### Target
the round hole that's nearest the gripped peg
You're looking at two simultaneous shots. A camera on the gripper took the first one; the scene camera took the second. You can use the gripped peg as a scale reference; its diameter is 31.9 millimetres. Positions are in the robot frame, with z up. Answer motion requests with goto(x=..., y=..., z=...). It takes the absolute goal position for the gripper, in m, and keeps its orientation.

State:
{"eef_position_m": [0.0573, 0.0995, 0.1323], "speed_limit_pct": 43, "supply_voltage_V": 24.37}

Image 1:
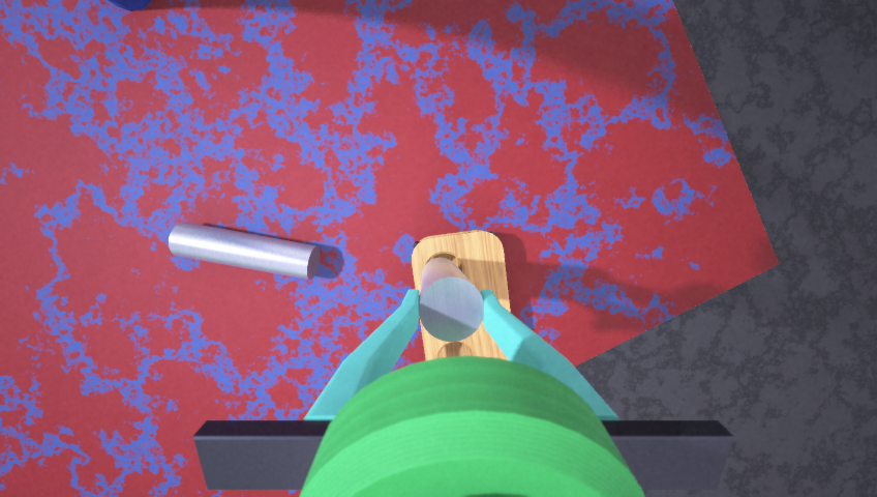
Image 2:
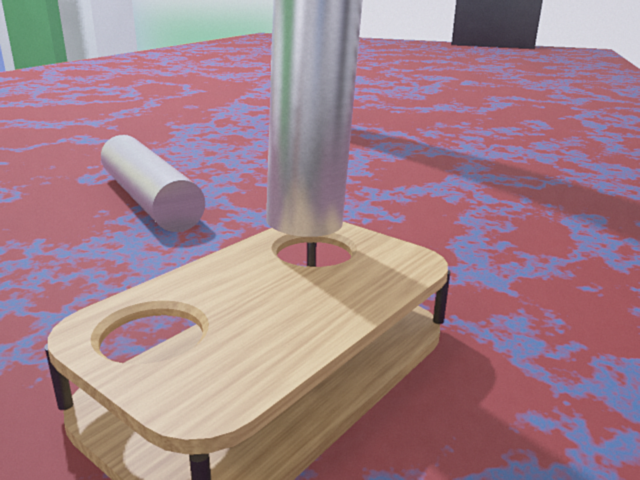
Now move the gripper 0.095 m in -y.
goto(x=0.0573, y=0.0045, z=0.1323)
